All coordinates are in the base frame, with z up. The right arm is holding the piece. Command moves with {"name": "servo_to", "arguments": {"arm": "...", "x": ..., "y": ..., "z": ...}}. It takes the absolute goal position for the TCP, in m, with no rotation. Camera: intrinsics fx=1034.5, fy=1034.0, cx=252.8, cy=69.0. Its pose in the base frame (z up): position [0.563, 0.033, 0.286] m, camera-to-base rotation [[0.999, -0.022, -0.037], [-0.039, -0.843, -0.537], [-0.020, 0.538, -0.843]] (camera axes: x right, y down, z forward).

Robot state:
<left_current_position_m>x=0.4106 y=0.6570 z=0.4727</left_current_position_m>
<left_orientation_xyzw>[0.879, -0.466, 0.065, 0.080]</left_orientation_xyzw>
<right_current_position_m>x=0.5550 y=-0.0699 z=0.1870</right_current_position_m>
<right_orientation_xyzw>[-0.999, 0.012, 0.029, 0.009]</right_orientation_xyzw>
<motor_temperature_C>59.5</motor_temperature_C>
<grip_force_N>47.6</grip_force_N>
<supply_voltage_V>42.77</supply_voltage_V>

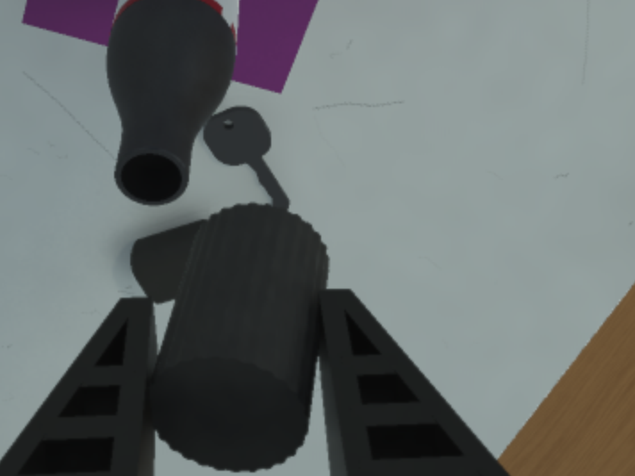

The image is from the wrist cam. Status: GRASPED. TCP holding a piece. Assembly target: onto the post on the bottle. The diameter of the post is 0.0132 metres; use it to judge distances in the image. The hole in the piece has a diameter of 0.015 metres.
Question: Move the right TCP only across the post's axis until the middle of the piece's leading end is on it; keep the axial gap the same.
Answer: {"name": "servo_to", "arguments": {"arm": "right", "x": 0.5350, "y": -0.0789, "z": 0.1870}}

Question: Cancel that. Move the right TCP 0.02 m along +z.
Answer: {"name": "servo_to", "arguments": {"arm": "right", "x": 0.5550, "y": -0.0699, "z": 0.2070}}
